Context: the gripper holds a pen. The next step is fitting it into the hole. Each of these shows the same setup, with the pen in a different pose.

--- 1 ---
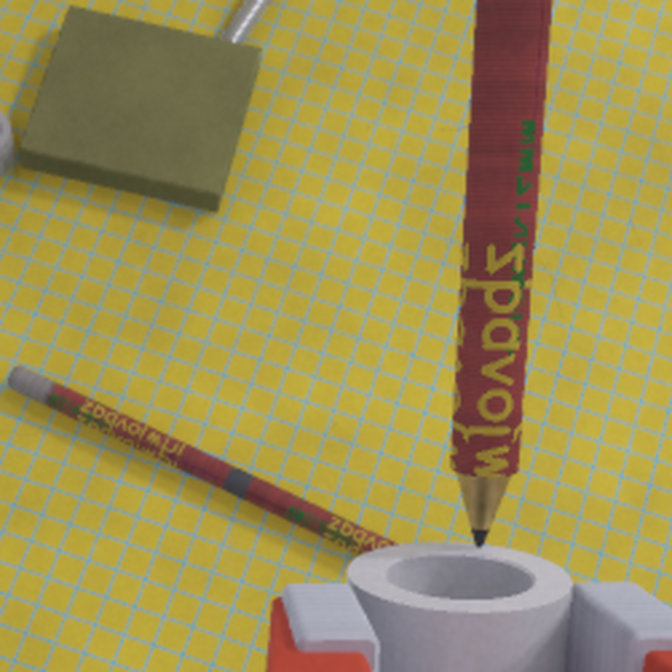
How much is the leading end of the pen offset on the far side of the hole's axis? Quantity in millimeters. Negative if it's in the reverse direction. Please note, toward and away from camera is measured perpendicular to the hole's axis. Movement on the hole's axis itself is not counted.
9.6
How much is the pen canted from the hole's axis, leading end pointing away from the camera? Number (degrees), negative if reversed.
0
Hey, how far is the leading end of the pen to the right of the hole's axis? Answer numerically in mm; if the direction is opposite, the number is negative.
1.9

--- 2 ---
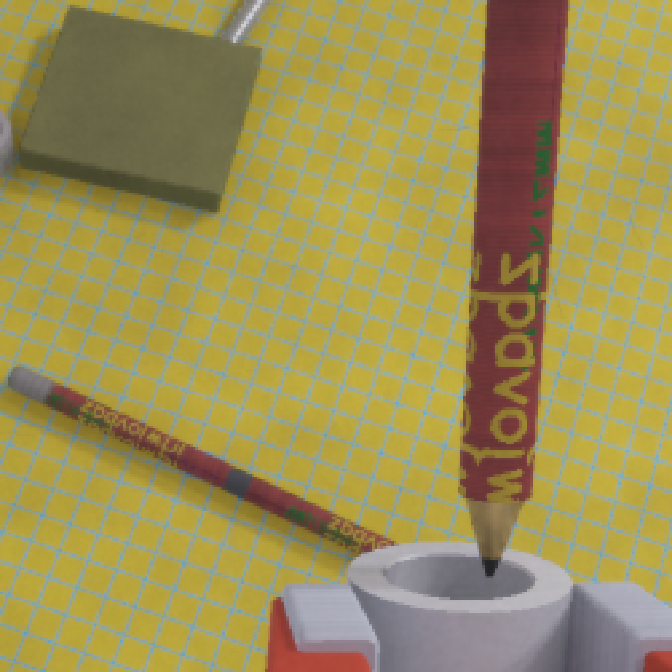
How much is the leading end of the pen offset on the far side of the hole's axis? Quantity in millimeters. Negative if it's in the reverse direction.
-0.3
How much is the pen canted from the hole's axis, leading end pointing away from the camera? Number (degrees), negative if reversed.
0
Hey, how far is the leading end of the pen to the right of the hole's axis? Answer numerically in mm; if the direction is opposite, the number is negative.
3.1

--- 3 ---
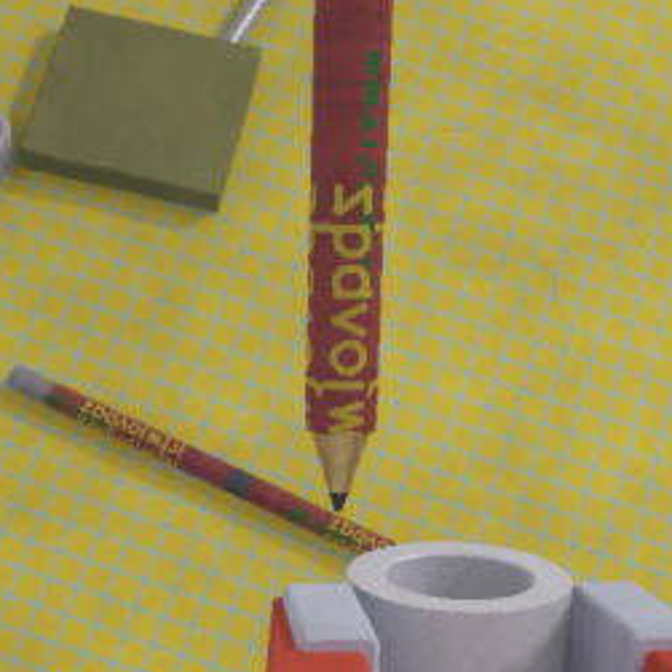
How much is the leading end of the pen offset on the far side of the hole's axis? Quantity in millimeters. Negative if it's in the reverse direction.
0.1
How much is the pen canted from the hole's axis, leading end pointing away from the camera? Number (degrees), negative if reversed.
0
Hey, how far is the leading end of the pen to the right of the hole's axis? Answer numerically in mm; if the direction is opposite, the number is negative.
-12.3
